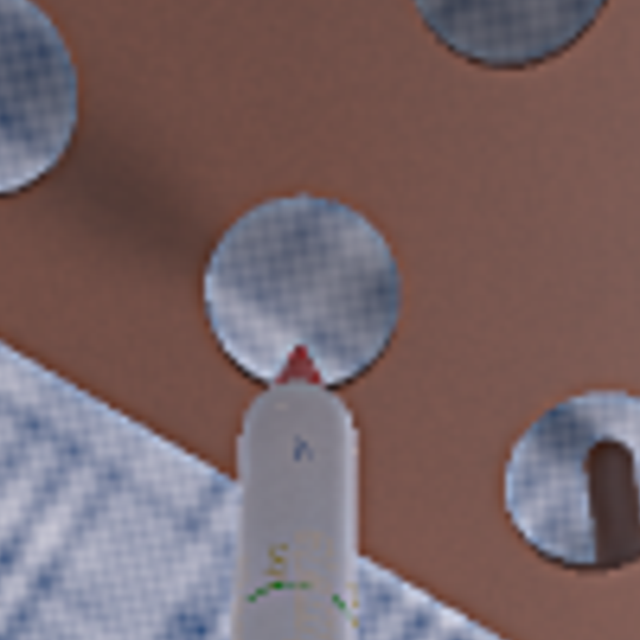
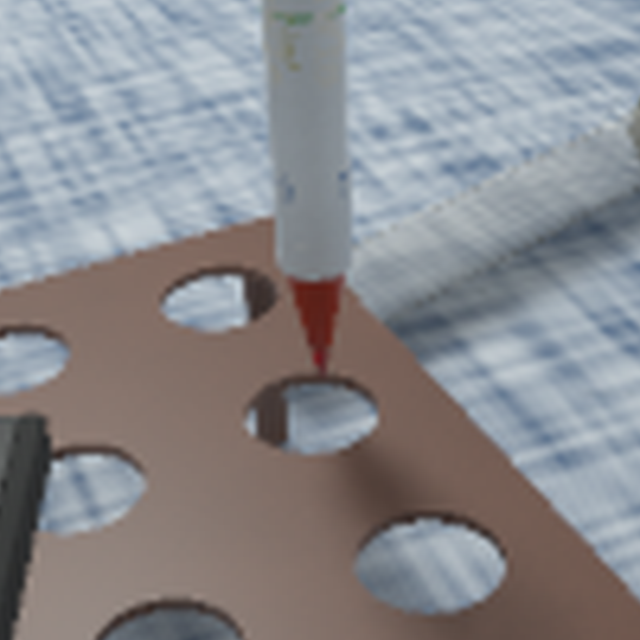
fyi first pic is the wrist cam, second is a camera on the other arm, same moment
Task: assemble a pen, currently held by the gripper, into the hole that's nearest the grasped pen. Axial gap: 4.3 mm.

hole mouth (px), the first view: (302, 299)
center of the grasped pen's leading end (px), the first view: (300, 349)
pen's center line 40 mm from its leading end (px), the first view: (294, 602)
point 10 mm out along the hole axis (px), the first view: (301, 353)
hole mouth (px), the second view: (311, 411)
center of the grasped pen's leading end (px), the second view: (321, 372)
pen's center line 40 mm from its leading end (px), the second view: (305, 52)
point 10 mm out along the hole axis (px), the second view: (307, 340)
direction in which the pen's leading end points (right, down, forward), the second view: [0.02, 0.76, 0.65]
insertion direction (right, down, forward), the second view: [0.02, 0.76, 0.65]
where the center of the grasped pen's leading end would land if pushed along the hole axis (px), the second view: (323, 402)
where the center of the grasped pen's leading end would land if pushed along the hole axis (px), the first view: (300, 326)
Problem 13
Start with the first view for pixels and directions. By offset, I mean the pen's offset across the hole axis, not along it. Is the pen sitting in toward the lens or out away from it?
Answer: out
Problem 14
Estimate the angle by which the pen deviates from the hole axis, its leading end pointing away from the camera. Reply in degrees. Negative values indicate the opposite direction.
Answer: 0
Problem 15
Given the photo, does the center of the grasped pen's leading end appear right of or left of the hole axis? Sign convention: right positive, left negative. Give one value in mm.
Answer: -0.1
